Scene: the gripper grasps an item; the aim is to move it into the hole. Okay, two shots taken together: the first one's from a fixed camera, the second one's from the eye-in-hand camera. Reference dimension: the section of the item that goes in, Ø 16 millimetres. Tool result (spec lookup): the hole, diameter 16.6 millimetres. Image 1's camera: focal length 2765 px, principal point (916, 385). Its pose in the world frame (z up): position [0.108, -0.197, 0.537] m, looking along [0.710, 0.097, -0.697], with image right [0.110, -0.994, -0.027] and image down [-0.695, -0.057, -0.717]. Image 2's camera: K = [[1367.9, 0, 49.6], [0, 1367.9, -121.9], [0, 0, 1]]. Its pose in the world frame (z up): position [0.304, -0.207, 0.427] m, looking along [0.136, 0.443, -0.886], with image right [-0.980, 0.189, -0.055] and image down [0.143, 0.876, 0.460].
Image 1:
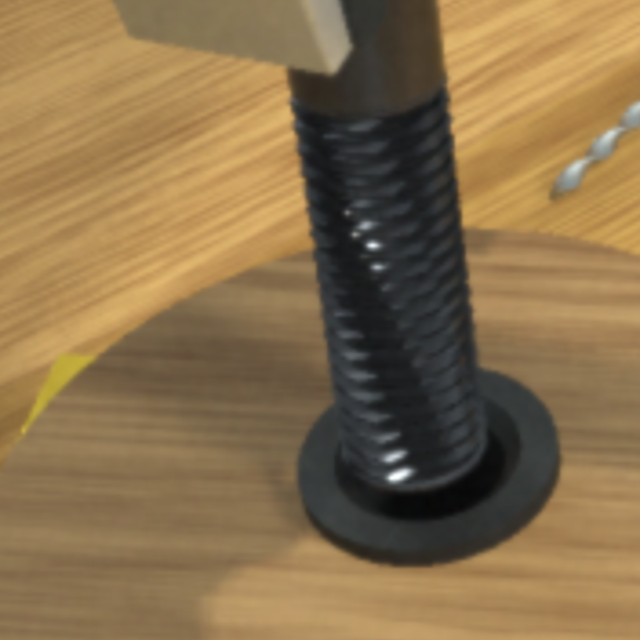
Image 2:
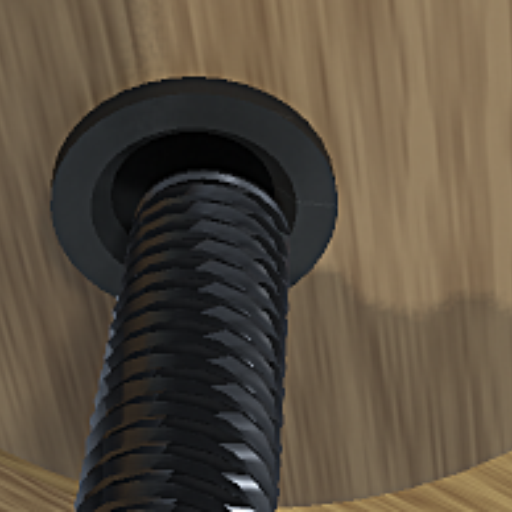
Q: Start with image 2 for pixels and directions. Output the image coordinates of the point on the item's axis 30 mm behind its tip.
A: (179, 482)

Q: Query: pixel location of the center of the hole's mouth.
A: (193, 210)

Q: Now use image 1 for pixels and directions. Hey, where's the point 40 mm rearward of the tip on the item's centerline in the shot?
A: (375, 138)

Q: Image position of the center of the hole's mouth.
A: (427, 454)

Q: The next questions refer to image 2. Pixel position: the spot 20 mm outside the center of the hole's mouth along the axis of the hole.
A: (201, 364)

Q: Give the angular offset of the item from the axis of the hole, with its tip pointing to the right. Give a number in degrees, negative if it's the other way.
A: 8

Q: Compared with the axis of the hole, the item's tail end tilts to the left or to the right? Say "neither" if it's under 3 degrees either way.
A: Left

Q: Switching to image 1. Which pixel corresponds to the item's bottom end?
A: (415, 450)

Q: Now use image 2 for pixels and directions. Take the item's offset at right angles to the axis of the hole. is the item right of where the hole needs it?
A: yes

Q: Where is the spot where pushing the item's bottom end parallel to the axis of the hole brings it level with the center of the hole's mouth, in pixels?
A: (210, 213)

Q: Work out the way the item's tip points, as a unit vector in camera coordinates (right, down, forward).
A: [0.19, -0.46, 0.87]

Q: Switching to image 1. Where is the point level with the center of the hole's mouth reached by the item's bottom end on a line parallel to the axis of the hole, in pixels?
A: (418, 464)

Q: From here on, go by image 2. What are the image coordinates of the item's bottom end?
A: (211, 228)

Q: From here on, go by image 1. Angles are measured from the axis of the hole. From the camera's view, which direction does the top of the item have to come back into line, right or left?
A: Left
